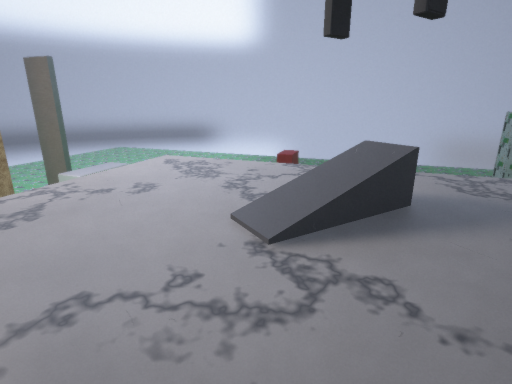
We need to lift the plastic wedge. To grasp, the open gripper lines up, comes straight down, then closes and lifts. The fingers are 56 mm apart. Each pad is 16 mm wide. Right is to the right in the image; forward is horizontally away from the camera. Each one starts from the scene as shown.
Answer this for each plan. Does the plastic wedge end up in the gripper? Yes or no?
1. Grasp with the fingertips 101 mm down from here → Yes
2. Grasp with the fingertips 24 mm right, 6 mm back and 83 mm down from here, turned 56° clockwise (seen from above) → No
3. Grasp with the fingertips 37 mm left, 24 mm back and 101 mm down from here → Yes
